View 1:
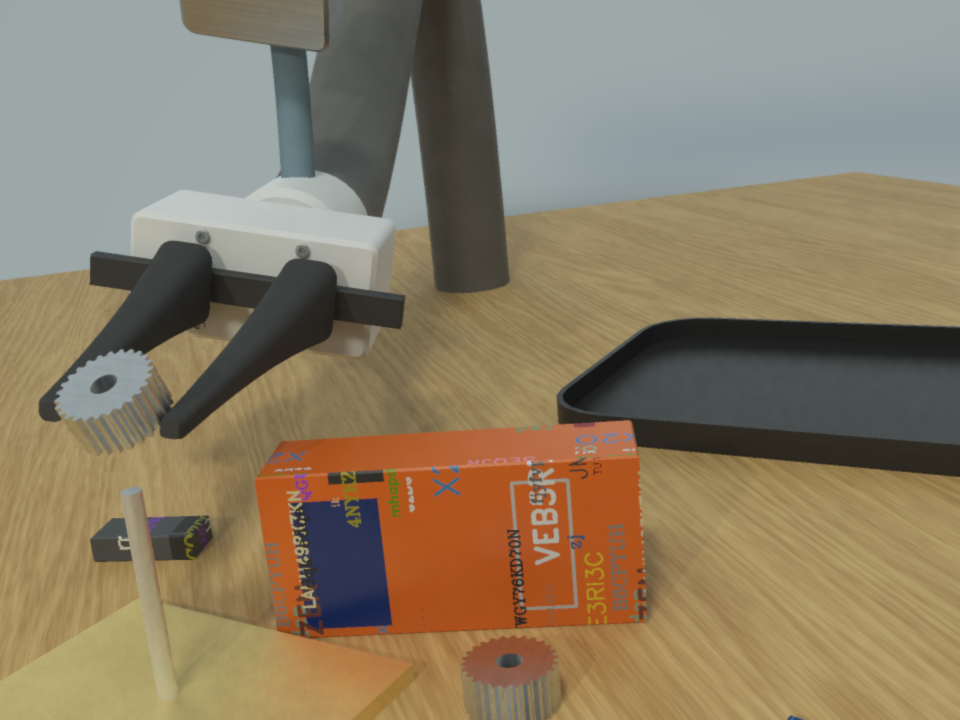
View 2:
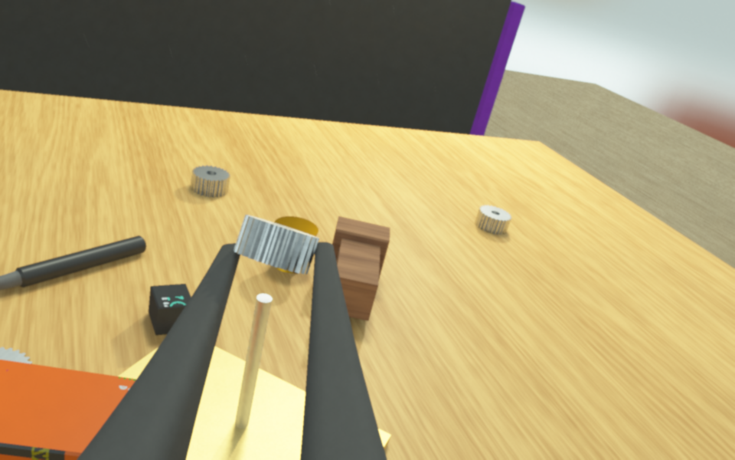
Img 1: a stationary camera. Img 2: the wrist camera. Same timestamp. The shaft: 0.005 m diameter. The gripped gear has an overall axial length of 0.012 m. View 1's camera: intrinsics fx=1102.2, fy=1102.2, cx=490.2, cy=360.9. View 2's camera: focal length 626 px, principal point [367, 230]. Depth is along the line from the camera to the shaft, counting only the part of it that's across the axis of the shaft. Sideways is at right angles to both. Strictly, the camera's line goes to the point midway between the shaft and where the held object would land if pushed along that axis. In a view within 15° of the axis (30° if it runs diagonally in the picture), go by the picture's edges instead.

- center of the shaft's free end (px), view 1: [131, 491]
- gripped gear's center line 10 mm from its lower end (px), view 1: [106, 389]
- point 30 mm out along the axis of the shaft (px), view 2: [279, 217]
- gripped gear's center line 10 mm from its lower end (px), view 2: [281, 231]
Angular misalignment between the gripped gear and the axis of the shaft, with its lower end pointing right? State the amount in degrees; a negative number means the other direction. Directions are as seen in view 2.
-7.8
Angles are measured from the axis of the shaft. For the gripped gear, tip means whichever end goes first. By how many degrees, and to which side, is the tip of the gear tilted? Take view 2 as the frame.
7.8° to the left
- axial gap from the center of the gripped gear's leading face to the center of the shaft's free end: 1.66 cm
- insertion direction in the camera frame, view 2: [-0.22, 0.87, 0.44]
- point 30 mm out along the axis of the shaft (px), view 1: [108, 370]
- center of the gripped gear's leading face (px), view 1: [125, 418]
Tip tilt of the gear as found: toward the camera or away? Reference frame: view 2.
As found, the tip is tilted 25.8° toward the camera.
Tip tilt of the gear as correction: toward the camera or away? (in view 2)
As correction, the tip should be tilted 25.8° away from the camera.
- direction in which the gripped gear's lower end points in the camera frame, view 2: [-0.31, 0.95, -0.01]
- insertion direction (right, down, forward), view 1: [0.08, 0.96, 0.27]
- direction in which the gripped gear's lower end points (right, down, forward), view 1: [0.23, 0.73, 0.65]
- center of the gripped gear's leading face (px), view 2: [271, 262]
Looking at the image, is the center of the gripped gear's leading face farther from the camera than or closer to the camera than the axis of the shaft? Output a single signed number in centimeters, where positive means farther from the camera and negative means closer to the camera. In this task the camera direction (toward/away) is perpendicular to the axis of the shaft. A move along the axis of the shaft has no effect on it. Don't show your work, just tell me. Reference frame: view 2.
-0.46
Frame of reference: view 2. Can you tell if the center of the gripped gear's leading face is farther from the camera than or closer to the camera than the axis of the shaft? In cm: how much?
closer, 0.46 cm
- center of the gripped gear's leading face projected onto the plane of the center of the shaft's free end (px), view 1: [137, 483]
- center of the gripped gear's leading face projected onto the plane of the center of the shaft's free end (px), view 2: [263, 306]
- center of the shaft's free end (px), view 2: [264, 298]
